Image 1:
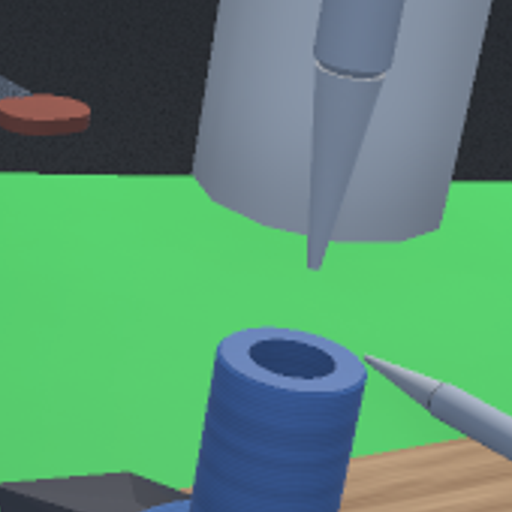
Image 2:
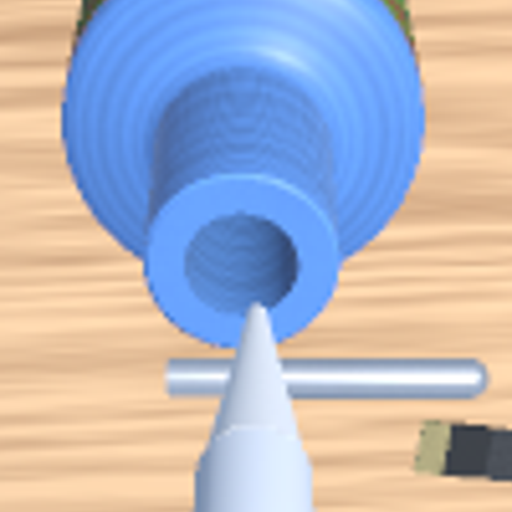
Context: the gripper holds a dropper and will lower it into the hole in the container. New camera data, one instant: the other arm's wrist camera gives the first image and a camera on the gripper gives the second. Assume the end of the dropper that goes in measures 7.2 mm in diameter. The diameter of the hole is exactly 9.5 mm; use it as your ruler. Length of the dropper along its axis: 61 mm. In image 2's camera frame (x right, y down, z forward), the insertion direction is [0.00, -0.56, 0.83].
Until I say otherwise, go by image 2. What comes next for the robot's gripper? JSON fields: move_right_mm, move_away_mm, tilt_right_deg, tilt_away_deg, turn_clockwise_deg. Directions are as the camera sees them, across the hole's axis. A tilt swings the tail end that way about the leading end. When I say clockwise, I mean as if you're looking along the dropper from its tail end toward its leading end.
{"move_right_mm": -1.3, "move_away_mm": 1.1, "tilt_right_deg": 1, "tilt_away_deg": 0, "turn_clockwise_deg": 0}
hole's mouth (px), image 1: (292,358)
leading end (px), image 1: (313,267)
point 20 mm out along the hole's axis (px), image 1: (325,183)
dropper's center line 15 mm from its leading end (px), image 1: (338,133)
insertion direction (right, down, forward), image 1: [-0.15, 0.91, 0.39]
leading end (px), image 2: (257,312)
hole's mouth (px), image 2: (241,265)
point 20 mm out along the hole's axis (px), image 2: (239,390)
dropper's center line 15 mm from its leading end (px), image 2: (255,415)
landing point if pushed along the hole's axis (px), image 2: (257,253)
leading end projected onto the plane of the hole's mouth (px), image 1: (297,353)

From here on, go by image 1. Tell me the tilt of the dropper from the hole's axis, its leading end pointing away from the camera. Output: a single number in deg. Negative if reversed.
1

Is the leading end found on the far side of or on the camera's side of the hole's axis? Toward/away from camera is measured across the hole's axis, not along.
far side

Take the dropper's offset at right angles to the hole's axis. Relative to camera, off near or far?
Far
